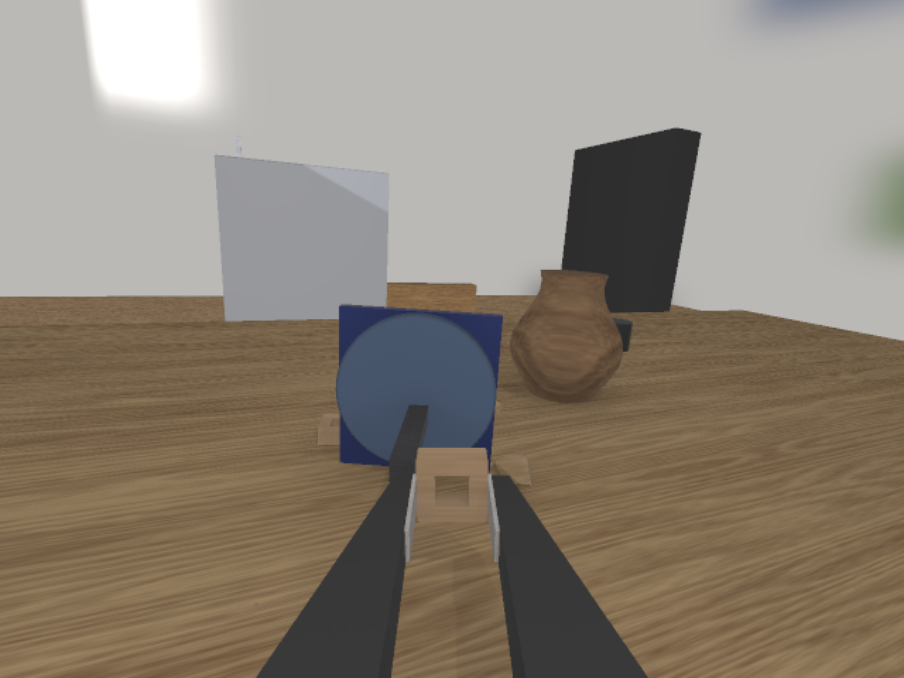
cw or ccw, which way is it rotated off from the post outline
ccw

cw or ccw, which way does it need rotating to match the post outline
cw

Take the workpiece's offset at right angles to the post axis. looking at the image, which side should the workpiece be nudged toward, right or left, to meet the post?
left
